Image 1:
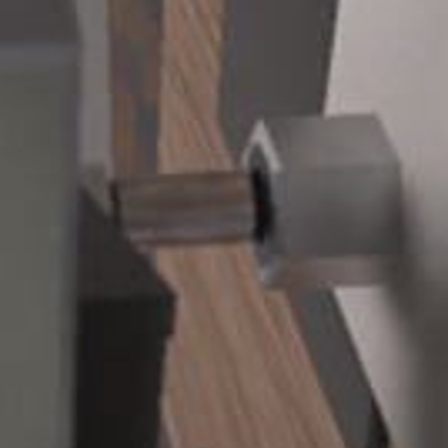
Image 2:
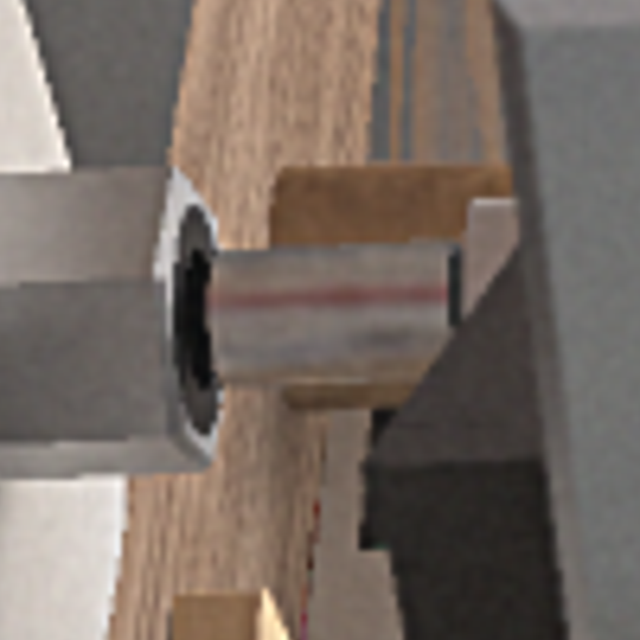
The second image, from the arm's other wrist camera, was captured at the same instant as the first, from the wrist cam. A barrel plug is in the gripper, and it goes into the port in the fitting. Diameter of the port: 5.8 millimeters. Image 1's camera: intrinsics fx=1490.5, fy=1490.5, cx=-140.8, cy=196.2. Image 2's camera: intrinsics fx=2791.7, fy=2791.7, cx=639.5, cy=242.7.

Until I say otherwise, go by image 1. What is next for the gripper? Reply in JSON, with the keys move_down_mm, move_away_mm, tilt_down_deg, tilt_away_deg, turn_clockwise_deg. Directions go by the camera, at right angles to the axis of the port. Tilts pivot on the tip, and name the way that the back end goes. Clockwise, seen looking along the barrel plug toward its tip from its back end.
{"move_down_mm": 0.0, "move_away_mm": 0.0, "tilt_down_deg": 0, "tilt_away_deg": 0, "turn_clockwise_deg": 0}
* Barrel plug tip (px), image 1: (256,206)
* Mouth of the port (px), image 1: (258,205)
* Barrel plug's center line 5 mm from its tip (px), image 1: (187,209)
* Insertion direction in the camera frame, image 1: [1.00, -0.05, -0.05]
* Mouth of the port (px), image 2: (199,320)
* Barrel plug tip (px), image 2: (203,320)
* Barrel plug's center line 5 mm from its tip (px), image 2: (328,314)
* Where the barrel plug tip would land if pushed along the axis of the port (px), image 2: (199,320)
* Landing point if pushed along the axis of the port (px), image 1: (258,205)
